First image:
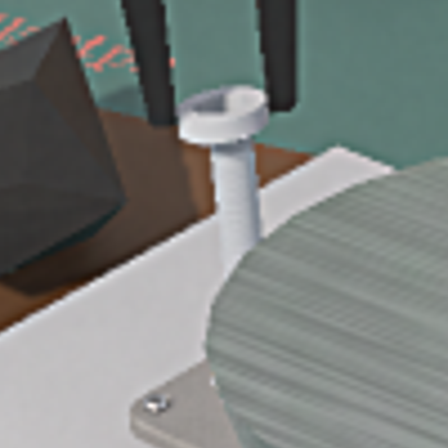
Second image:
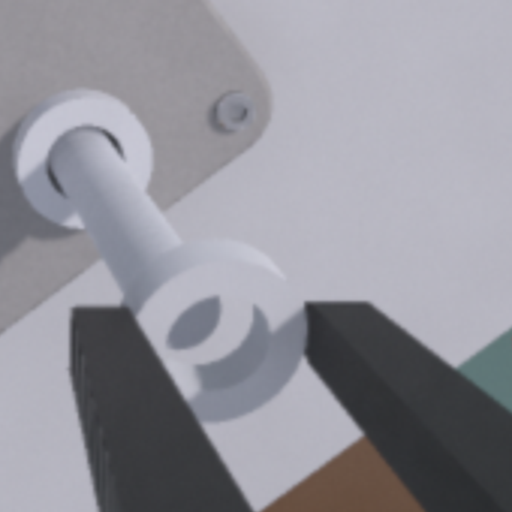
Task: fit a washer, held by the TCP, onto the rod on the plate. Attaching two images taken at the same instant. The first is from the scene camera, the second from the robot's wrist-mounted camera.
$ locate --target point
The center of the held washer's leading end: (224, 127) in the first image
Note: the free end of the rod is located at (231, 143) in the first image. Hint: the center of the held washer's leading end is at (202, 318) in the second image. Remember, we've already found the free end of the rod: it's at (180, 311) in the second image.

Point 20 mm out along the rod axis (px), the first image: (220, 41)
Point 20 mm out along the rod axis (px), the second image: (245, 412)
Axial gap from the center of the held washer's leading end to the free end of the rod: 3.9 mm
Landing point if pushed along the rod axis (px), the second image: (190, 301)
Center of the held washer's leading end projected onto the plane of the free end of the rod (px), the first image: (226, 146)
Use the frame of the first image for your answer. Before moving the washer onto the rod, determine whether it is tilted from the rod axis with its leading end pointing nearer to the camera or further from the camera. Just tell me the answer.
Nearer
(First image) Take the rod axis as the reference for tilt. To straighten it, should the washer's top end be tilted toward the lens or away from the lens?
Toward the lens, 7 degrees.
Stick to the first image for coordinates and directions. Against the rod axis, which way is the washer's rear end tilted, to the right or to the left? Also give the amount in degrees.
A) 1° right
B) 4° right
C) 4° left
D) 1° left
C
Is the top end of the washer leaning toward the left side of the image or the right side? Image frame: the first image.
Left side
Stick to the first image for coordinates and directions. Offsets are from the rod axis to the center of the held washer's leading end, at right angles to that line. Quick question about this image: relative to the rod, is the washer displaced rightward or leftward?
It's displaced leftward.
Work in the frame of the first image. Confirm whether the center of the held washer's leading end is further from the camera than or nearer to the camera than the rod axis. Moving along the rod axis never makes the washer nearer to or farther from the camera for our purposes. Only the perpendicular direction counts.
Nearer
